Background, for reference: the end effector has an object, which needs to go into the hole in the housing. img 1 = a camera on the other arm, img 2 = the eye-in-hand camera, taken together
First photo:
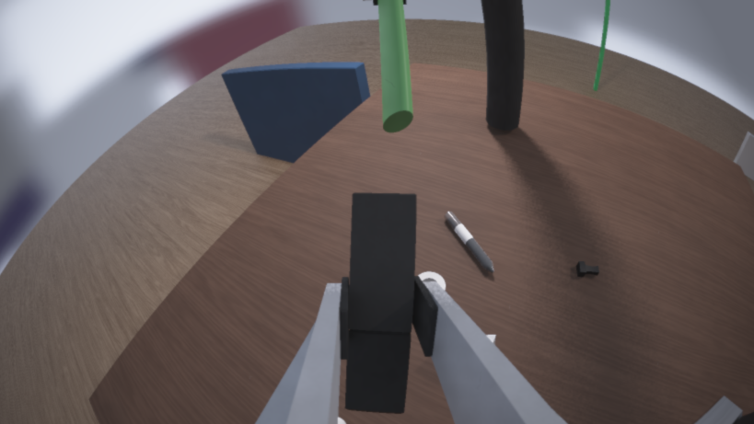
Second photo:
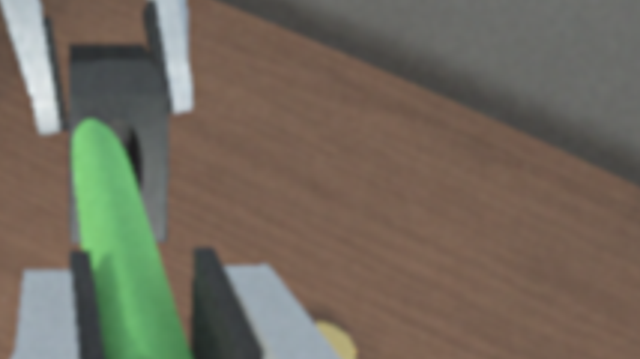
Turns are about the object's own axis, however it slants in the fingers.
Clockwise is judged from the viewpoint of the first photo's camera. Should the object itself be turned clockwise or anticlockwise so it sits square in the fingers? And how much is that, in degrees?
anticlockwise, 16.8°
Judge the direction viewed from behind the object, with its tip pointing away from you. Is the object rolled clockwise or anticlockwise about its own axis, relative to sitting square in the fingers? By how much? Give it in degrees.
anticlockwise, 16.8°
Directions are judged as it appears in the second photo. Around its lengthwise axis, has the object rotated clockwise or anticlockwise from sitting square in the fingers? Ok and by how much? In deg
anticlockwise, 16.8°
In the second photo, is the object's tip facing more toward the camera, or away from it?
away
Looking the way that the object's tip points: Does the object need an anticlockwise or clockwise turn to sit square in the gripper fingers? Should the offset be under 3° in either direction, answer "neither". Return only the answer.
clockwise
